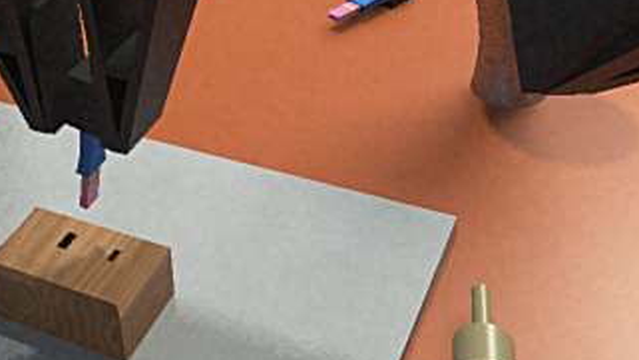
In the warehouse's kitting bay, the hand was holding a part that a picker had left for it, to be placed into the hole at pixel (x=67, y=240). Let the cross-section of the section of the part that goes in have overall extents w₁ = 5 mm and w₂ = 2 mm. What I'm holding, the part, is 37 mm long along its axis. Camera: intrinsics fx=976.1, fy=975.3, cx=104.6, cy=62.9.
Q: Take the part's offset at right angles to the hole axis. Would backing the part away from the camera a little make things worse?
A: No
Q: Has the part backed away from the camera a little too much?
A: No
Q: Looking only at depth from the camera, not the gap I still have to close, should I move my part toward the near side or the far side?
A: Toward the far side.
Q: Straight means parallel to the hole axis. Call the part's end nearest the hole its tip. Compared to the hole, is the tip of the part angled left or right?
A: Left.
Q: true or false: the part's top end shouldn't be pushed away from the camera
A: false
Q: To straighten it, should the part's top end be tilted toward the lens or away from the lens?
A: Away from the lens, 5 degrees.
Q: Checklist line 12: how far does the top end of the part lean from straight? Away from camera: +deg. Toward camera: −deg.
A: -5°
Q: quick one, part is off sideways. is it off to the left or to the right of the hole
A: to the right
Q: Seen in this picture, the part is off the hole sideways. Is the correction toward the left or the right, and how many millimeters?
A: Toward the left, 6.3 mm
